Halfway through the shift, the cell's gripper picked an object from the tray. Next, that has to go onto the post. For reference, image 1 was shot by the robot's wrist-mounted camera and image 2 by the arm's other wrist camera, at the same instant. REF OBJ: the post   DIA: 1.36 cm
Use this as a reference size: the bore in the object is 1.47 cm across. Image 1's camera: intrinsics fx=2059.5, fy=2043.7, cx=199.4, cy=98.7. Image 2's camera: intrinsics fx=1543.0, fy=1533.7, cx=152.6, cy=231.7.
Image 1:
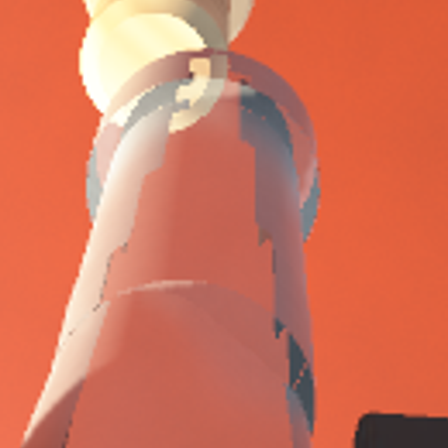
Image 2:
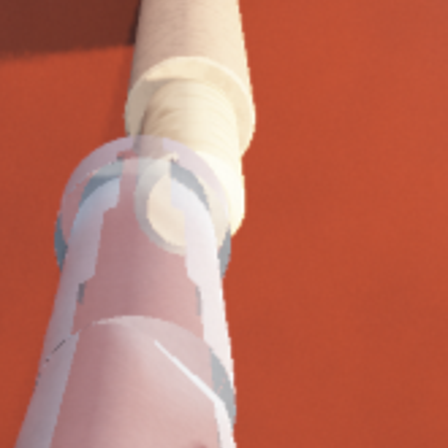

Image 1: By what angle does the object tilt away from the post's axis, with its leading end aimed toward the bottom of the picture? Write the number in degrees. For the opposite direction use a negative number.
-1
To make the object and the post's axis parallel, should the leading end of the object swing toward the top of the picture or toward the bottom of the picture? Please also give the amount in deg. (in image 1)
down, 1°
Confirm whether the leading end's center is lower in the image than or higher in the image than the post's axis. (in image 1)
lower
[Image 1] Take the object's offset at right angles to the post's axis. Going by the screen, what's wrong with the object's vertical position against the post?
It's low
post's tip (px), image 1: [153, 67]
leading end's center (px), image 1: [206, 154]
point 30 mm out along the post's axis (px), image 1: [137, 156]
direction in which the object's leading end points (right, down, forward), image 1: [0.03, -0.27, 0.96]
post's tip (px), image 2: [189, 207]
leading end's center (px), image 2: [144, 215]
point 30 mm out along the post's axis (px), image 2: [189, 300]
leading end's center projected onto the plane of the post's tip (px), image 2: [147, 175]
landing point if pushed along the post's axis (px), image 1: [209, 110]
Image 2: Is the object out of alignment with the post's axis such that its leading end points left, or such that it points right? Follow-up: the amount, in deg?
left, 1°
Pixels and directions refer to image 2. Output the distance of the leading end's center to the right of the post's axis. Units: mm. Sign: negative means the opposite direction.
-5
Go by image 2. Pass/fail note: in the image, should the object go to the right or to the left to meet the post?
To the right
